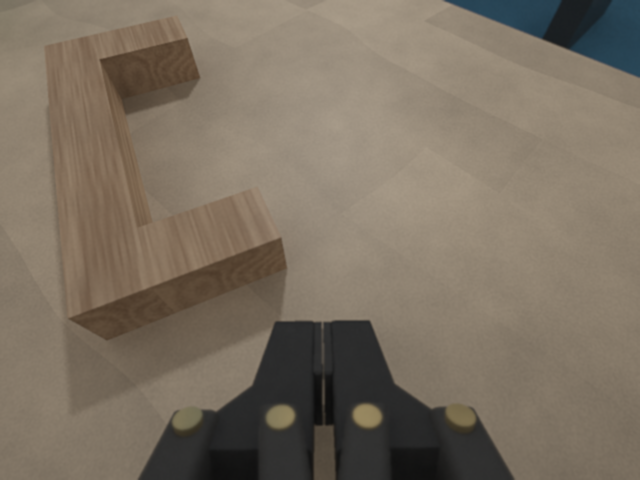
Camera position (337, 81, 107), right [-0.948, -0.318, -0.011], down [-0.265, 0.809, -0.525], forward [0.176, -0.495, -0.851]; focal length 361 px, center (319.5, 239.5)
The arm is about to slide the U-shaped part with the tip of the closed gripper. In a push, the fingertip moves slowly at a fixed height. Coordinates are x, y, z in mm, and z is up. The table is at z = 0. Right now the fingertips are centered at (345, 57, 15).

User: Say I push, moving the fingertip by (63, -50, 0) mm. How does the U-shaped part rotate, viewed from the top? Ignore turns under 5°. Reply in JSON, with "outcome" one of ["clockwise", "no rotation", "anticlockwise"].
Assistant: {"outcome": "anticlockwise"}

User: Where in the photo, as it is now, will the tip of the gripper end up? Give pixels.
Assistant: (197, 152)

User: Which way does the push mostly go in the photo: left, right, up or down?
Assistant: up

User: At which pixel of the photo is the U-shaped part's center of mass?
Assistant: (127, 149)

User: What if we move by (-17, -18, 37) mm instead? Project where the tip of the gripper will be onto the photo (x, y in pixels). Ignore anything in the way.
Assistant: (440, 228)

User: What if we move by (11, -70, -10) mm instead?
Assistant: (352, 166)
